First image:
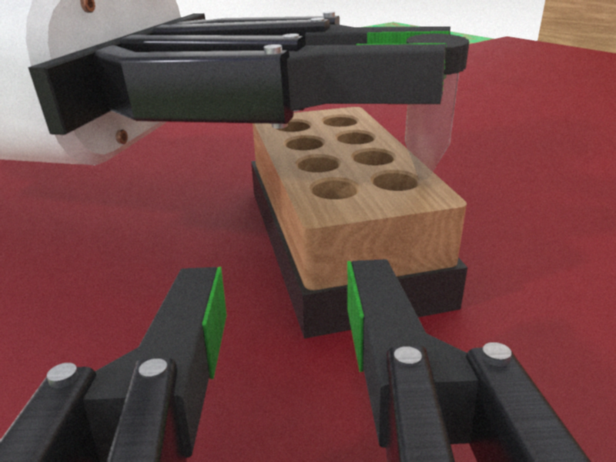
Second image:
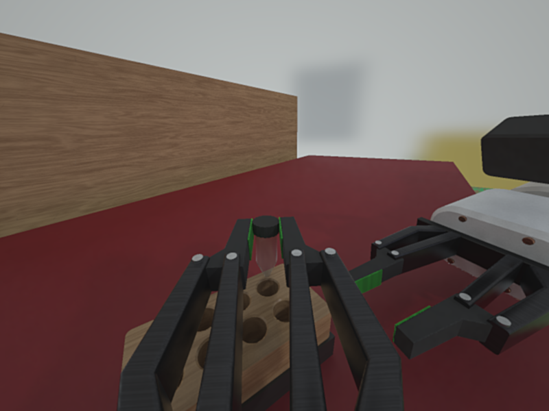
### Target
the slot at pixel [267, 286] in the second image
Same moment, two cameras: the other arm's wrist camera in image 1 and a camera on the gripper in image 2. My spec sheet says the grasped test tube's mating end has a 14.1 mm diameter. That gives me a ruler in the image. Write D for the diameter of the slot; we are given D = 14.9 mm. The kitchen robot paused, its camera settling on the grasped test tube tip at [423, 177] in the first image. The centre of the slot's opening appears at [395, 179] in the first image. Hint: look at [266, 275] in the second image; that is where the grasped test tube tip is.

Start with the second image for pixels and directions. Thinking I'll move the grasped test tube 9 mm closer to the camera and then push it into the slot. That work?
No. Swing the grasped test tube's back end 2.1 degrees left, pivoting on its lower end. Then make that move, and guide it straight in.
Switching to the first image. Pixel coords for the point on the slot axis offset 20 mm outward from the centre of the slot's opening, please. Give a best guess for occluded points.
[399, 122]
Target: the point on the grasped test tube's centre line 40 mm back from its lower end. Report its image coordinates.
[436, 52]
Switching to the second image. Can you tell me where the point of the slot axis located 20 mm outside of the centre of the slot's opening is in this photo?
[266, 262]
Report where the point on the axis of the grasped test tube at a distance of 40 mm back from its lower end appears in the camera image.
[266, 225]
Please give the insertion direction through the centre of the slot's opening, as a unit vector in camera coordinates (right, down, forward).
[0.04, 0.93, 0.37]
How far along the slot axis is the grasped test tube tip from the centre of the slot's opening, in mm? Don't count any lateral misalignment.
2 mm
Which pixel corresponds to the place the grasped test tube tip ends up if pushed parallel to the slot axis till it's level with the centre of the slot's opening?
[266, 277]
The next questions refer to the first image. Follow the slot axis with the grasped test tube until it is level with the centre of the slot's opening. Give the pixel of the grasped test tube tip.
[423, 181]
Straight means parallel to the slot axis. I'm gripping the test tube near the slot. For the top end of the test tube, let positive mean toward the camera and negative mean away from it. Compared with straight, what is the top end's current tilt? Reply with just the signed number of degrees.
2.1
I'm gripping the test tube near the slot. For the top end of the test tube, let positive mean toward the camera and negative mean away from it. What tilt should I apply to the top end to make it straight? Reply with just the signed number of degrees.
-2.1
